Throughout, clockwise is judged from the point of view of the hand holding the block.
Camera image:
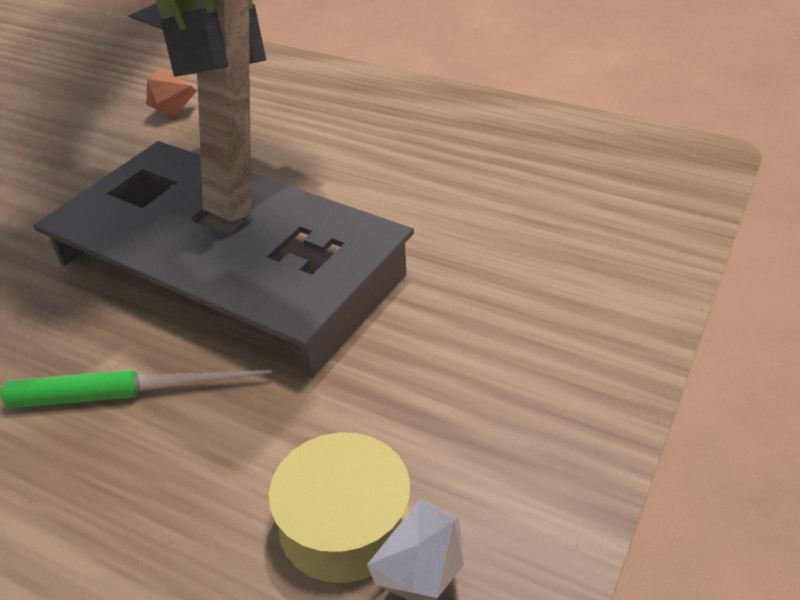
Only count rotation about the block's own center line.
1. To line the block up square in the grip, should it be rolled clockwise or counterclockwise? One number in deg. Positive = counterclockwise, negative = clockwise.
0
